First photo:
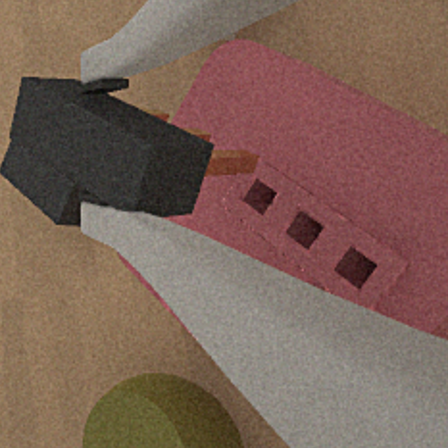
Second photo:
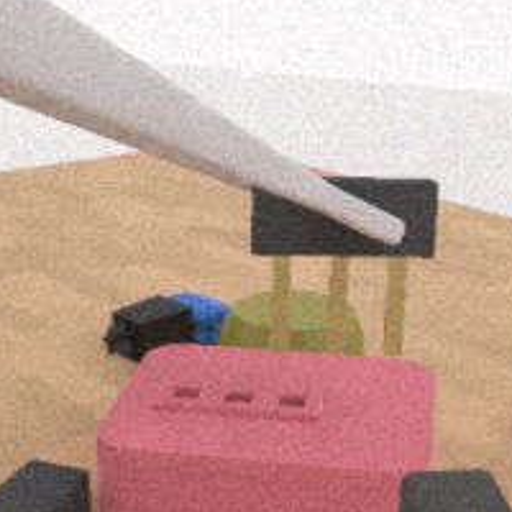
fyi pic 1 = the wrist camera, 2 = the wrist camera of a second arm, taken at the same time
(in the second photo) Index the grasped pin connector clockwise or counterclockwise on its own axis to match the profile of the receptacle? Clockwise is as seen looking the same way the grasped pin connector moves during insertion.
clockwise
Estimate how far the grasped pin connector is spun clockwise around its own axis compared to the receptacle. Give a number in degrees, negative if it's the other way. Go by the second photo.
-9
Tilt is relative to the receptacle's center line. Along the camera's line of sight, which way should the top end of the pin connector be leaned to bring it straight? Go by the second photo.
Toward the camera
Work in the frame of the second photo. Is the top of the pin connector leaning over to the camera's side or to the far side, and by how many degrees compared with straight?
To the far side, 9 degrees.
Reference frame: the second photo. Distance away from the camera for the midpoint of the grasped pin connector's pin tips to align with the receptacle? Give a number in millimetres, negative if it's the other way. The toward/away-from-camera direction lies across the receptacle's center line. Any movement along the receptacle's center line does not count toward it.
9.1
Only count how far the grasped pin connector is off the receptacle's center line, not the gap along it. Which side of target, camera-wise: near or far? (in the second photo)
Near.
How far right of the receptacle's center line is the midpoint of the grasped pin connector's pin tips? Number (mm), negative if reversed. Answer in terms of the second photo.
20.8
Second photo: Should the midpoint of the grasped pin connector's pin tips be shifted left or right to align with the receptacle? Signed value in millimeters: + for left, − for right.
20.8
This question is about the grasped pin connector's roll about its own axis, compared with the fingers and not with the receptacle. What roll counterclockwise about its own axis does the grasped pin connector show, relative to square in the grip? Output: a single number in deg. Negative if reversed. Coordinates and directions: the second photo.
-22
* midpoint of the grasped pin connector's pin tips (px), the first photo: (202, 139)
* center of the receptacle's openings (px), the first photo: (302, 229)
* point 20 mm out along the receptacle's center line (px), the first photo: (248, 224)
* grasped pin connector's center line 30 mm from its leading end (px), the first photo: (96, 140)
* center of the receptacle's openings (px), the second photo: (238, 395)
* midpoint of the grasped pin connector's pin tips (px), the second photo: (335, 352)
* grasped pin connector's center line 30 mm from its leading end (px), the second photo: (341, 209)
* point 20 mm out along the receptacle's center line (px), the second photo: (240, 311)
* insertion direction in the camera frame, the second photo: [0.00, 0.91, 0.42]
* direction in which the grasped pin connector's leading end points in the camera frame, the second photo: [-0.01, 0.96, 0.27]
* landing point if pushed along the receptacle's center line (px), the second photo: (331, 415)
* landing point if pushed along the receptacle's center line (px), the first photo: (241, 147)
